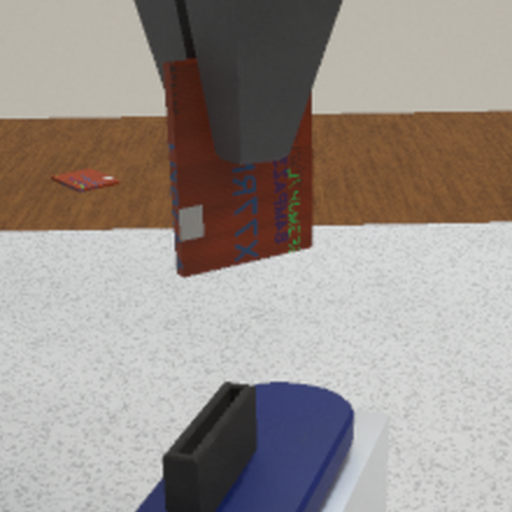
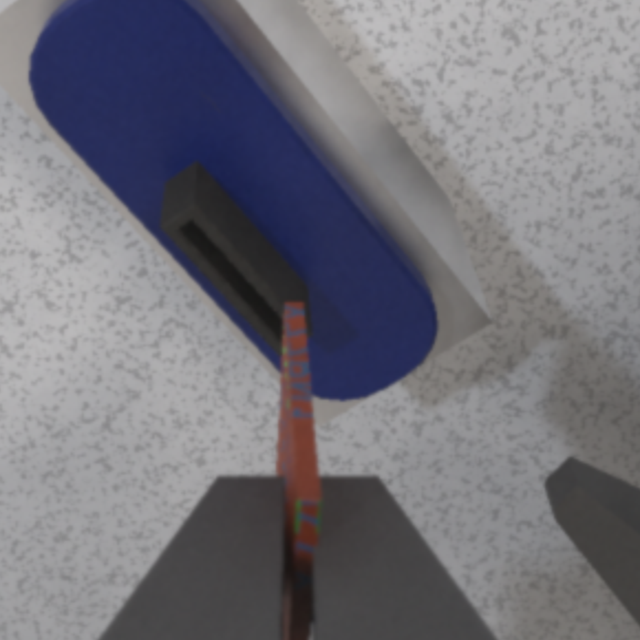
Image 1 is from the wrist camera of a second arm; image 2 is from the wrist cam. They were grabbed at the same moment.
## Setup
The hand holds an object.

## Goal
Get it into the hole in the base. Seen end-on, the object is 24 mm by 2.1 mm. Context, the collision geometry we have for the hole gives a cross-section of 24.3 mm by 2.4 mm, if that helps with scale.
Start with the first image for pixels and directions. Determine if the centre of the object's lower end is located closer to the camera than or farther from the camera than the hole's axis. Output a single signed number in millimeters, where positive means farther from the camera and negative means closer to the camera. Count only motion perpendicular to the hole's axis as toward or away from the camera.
-2.8
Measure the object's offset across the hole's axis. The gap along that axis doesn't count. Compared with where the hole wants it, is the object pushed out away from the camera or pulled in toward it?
Pulled in
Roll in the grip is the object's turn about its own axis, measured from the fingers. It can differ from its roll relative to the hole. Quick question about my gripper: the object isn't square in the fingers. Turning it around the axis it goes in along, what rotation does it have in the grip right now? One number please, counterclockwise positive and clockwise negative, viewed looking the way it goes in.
-3°
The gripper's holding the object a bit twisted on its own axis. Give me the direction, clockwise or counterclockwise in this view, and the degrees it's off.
Clockwise, 3°
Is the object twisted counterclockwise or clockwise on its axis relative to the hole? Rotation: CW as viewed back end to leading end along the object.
Clockwise
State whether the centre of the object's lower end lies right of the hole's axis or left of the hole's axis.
Right
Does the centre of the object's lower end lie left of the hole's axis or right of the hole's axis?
Right
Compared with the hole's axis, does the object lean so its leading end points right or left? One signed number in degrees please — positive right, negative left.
0
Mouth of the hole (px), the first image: (211, 417)
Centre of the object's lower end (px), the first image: (246, 261)
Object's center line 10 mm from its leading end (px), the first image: (244, 200)
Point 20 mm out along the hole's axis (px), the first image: (206, 311)
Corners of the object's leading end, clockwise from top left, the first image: (176, 274), (305, 244), (312, 248), (183, 278)
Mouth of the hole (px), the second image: (238, 284)
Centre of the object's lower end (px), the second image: (289, 386)
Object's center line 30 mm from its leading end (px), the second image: (301, 580)
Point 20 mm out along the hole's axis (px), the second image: (238, 368)
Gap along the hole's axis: 29.7 mm
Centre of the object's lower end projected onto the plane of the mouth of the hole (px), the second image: (280, 256)
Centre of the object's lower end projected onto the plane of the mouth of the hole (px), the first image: (252, 423)
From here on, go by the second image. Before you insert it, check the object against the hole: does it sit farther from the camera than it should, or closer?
Closer
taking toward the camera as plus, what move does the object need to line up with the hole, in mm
-4.3 mm
